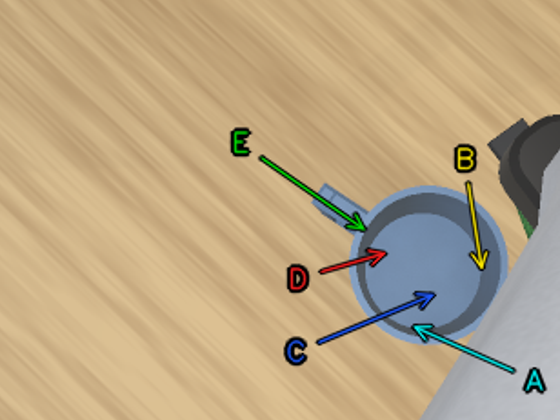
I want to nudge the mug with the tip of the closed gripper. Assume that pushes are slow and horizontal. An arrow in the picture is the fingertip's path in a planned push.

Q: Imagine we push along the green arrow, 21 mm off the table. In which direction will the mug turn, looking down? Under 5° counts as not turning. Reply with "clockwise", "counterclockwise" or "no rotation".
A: no rotation
